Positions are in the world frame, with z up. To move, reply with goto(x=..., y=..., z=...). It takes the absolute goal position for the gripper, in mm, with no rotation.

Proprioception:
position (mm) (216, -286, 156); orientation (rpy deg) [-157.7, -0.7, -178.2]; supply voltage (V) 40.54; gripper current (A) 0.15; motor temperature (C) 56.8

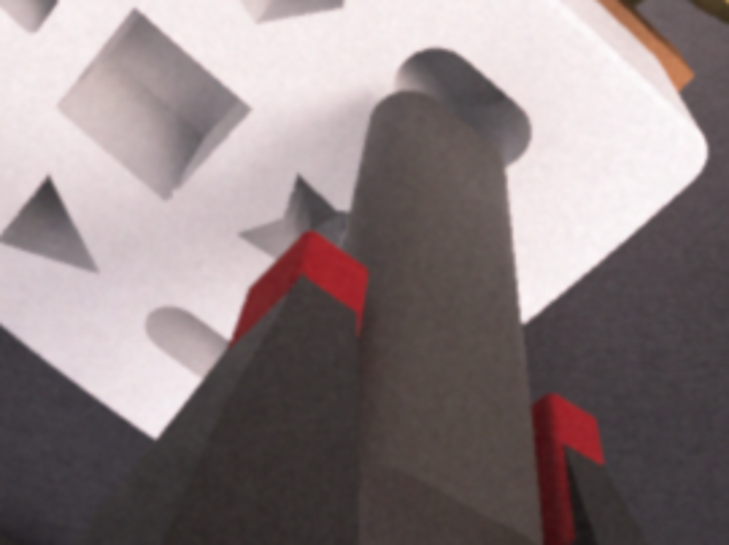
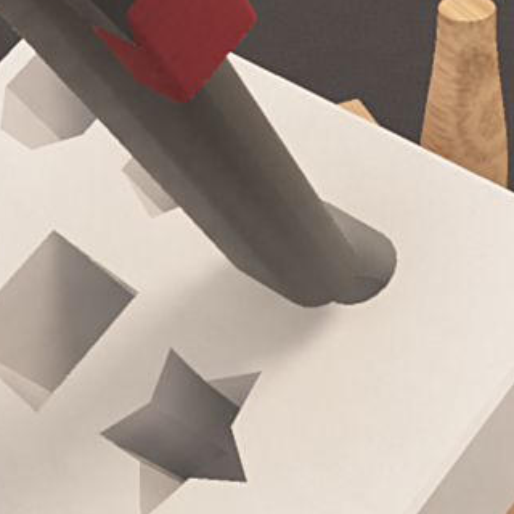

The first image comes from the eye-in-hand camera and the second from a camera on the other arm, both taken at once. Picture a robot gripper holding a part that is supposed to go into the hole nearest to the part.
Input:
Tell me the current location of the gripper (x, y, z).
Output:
(216, -286, 156)
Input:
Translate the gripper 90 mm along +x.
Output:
goto(x=306, y=-286, z=156)
